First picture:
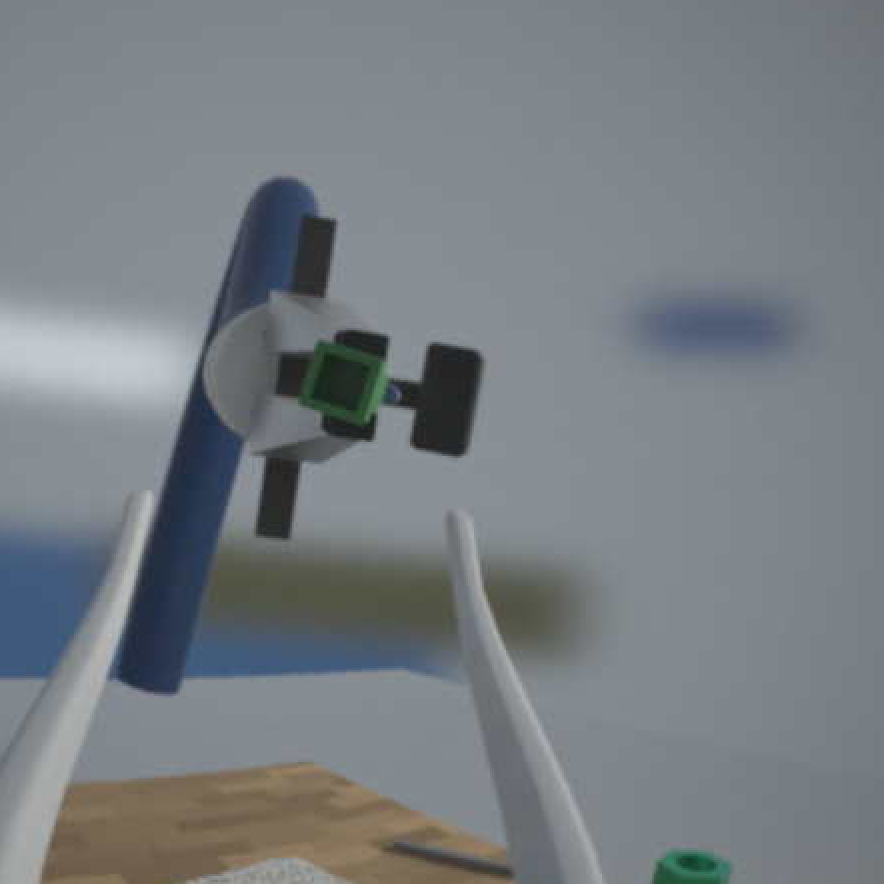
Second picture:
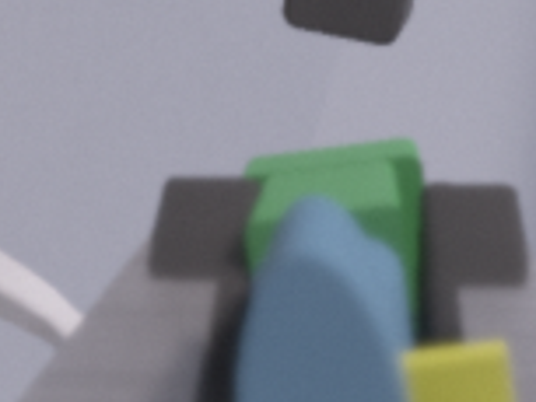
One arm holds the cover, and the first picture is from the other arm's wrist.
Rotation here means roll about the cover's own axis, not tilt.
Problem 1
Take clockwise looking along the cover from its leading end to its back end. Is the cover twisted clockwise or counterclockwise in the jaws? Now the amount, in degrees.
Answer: Clockwise, 9.0°

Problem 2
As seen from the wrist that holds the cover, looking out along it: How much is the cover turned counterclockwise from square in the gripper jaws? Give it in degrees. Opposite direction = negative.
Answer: 9.0

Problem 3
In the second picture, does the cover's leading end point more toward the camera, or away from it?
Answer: Away

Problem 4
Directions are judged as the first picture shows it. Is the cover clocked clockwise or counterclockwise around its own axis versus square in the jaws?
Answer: Clockwise
